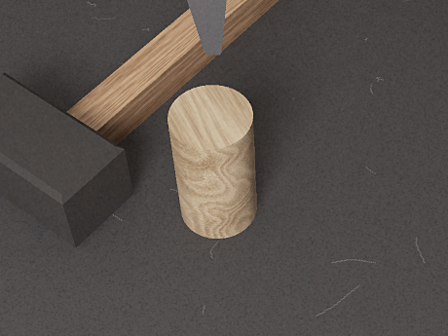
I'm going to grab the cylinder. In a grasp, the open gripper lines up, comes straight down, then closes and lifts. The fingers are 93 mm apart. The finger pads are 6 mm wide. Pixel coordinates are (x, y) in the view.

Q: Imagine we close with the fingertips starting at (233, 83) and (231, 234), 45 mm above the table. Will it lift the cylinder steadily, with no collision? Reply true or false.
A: true
